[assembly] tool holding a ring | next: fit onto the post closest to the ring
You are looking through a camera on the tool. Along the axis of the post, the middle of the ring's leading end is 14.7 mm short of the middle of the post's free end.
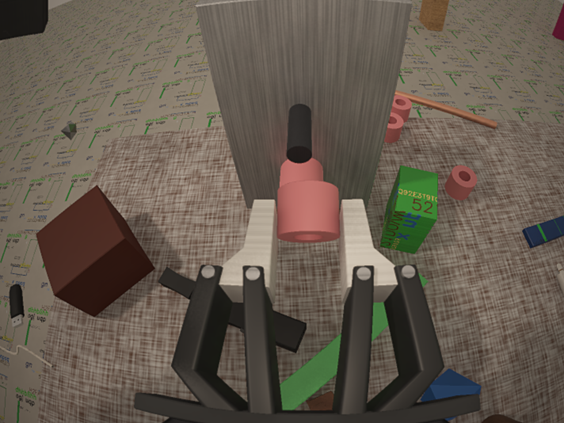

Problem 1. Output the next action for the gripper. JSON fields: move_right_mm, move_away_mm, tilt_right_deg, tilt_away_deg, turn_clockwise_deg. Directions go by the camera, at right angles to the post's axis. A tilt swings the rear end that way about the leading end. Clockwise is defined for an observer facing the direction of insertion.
{"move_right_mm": -3.9, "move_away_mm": -6.4, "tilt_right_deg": -1, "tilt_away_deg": -17, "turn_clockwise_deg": 0}
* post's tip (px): (299, 155)
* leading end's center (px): (308, 191)
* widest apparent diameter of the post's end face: 26 px
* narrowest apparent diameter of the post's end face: 17 px
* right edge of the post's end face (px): (312, 155)
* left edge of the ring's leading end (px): (277, 191)
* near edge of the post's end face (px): (299, 145)
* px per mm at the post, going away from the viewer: 1.6
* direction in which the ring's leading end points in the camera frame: [0.00, -0.94, 0.34]
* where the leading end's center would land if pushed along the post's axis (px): (308, 164)
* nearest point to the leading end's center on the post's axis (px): (298, 181)
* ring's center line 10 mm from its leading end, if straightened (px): (308, 211)
